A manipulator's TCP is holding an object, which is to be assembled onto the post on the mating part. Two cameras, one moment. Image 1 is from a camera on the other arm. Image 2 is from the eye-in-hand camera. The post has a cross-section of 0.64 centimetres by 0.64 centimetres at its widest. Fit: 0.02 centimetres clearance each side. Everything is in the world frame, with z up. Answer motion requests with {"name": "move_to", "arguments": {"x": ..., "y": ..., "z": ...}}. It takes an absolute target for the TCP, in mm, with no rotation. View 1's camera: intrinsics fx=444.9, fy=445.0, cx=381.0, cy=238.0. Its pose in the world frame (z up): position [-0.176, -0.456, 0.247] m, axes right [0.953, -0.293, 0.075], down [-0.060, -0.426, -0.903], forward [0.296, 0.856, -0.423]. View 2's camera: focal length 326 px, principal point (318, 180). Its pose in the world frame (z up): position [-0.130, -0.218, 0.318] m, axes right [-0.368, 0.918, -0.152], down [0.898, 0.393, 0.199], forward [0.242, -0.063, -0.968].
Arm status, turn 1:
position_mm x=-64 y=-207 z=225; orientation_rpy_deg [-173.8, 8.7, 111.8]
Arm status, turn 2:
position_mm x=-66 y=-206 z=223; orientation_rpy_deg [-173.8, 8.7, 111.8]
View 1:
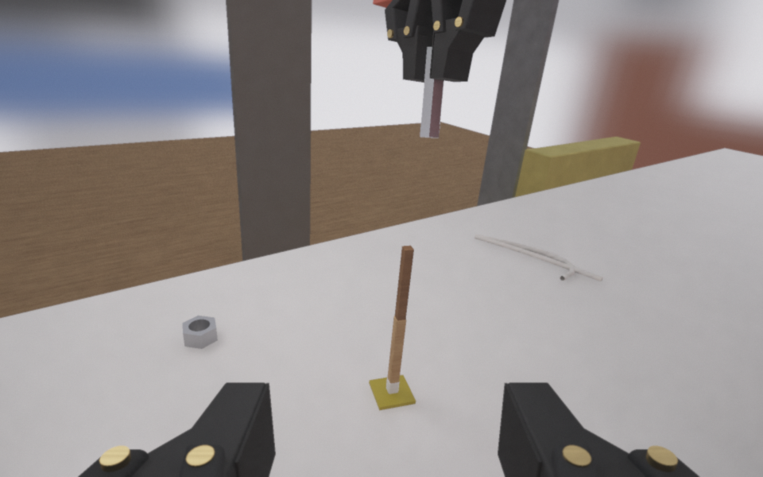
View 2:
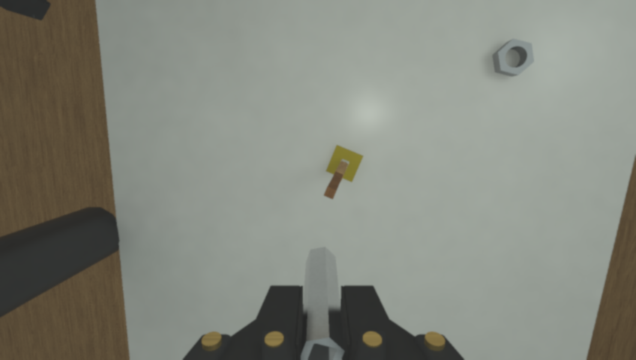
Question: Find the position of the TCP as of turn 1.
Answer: x=-64 y=-207 z=225
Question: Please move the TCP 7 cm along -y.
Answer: {"name": "move_to", "arguments": {"x": -66, "y": -276, "z": 223}}
